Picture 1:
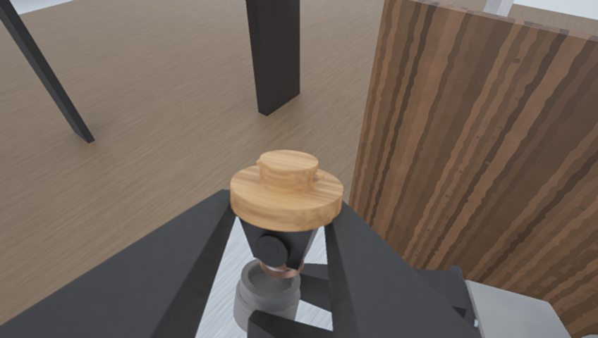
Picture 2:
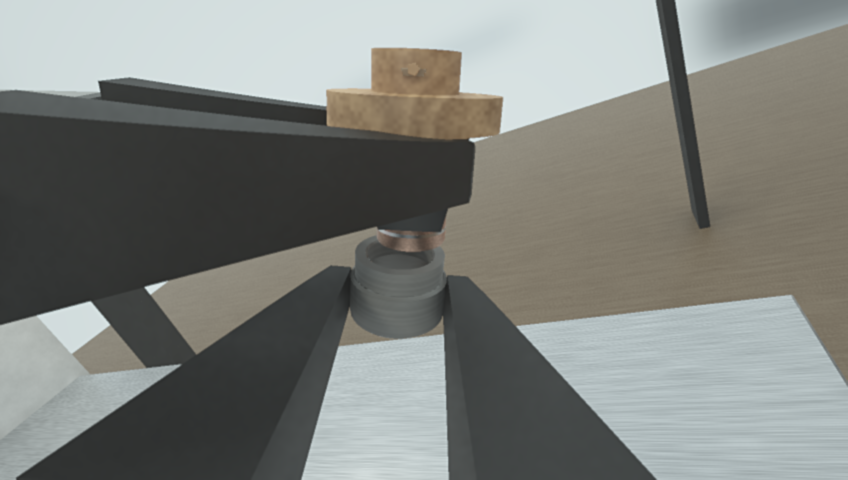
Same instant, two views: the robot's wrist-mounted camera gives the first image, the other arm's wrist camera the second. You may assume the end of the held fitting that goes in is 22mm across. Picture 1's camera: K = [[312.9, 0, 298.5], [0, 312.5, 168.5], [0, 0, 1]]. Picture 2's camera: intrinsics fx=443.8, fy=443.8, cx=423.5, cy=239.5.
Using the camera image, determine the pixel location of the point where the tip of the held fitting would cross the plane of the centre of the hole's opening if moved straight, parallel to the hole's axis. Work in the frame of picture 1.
[279, 274]

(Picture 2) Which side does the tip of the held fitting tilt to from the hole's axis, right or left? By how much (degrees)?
2° right

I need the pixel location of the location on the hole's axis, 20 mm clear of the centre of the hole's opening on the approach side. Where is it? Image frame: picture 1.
[277, 243]

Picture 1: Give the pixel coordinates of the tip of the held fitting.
[281, 264]

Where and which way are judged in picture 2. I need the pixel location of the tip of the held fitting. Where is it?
[410, 239]

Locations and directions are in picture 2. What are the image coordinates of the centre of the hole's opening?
[400, 252]

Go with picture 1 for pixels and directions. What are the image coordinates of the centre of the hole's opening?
[271, 276]

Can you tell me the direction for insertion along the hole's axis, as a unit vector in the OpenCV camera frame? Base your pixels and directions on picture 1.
[-0.18, 0.92, 0.35]

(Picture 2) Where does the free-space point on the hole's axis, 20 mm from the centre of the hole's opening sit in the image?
[403, 196]

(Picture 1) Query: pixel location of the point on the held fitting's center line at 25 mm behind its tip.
[284, 220]

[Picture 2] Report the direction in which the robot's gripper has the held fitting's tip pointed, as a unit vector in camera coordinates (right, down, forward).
[-0.04, 0.94, 0.35]

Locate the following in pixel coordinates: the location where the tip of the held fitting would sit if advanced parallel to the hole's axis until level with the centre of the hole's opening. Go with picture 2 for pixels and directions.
[409, 257]

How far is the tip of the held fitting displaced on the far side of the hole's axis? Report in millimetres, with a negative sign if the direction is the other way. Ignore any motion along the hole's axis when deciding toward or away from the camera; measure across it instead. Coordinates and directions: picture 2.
-4

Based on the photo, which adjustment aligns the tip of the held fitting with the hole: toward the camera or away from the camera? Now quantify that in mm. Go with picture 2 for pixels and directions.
4 mm away

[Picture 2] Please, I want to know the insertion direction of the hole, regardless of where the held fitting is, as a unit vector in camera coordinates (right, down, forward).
[-0.07, 0.90, 0.44]

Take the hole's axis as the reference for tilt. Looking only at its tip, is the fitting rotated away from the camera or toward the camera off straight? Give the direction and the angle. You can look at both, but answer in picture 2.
Toward the camera, 5°

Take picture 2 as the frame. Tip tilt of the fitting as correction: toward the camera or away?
As correction, the tip should be tilted 5° away from the camera.

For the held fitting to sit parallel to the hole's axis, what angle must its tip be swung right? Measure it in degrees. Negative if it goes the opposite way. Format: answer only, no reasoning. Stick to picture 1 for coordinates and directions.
-6

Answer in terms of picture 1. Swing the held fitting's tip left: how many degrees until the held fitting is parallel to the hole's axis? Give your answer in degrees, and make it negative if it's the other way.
6
